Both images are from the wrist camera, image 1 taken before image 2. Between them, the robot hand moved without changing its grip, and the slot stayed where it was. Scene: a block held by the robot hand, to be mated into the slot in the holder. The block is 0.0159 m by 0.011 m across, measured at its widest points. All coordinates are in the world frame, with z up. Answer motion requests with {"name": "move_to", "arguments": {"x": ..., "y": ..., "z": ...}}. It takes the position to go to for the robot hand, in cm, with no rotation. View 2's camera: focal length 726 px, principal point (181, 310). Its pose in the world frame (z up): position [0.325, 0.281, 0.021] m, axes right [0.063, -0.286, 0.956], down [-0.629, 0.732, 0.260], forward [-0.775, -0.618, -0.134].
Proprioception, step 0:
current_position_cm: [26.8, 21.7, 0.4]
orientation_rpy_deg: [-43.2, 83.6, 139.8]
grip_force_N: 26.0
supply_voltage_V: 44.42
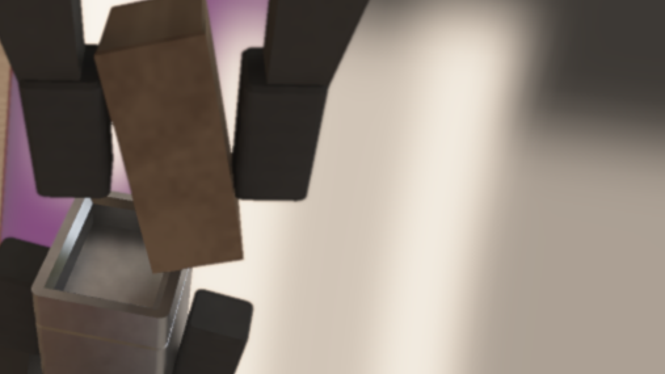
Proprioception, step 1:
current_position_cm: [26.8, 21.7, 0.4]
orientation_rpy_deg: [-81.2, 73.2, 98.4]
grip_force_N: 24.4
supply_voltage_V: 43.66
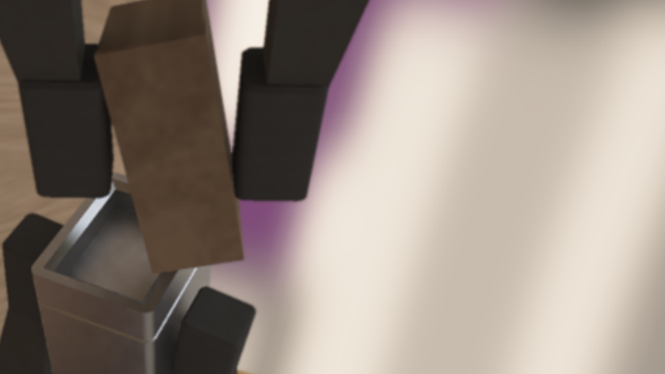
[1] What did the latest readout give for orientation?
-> [-81.2, 73.2, 98.4]
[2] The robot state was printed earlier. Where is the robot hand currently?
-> [26.8, 21.7, 0.4]
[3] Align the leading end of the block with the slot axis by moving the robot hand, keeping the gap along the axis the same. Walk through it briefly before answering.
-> Now at [26.8, 21.7, 0.4]
Move by [0.0, -0.1, -1.0]
x: 26.8 + 0.0 = 26.8
y: 21.7 - 0.1 = 21.6
z: 0.4 - 1.0 = -0.6
=> {"name": "move_to", "arguments": {"x": 26.8, "y": 21.6, "z": -0.6}}
